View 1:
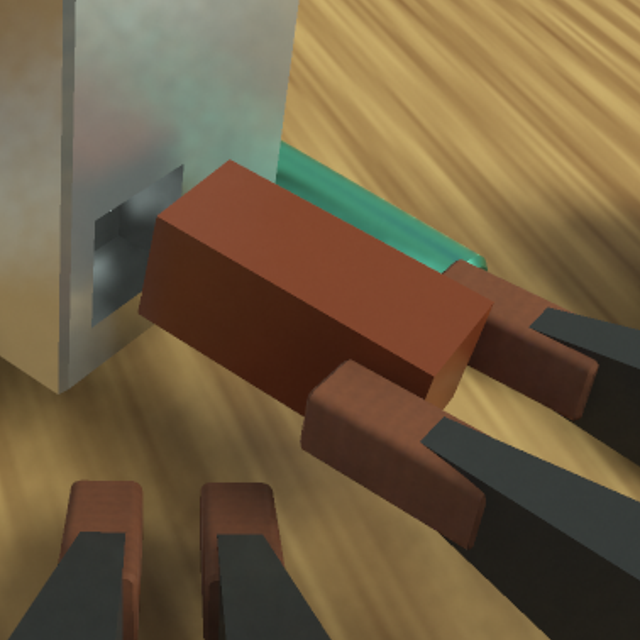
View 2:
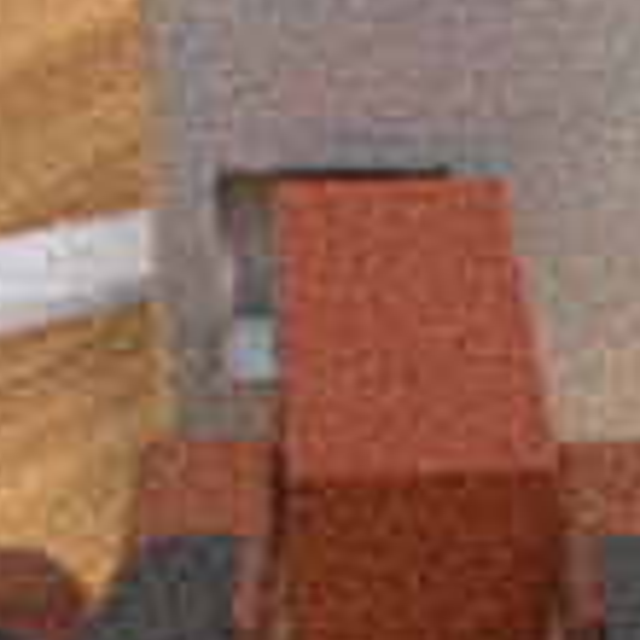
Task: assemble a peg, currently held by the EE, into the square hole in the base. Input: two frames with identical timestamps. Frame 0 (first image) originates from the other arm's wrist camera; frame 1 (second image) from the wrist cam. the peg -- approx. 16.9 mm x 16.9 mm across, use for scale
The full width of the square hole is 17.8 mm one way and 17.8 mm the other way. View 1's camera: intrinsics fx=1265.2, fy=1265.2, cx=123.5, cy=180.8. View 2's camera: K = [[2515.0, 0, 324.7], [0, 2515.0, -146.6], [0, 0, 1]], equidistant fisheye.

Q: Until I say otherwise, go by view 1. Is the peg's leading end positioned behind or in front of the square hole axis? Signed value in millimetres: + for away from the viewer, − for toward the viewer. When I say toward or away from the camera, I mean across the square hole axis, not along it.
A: 1.8
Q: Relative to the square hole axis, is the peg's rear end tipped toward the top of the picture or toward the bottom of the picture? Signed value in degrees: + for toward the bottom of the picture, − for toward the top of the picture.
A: 2
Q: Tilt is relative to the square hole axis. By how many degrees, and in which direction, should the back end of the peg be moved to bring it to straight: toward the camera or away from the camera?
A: 7°, toward the camera
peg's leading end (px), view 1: [183, 236]
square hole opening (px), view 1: [137, 245]
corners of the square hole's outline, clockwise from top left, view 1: [94, 220], [183, 163], [175, 267], [91, 328]
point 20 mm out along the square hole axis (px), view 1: [259, 313]
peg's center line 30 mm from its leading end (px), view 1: [381, 350]
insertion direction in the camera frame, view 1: [-0.75, -0.40, 0.52]
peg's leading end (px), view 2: [385, 277]
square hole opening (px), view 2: [333, 274]
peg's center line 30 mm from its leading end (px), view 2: [412, 504]
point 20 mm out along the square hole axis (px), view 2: [323, 388]
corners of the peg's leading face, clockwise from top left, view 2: [272, 181], [499, 176], [493, 368], [275, 374]
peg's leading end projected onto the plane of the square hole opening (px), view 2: [386, 254]
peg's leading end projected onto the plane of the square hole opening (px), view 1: [158, 222]
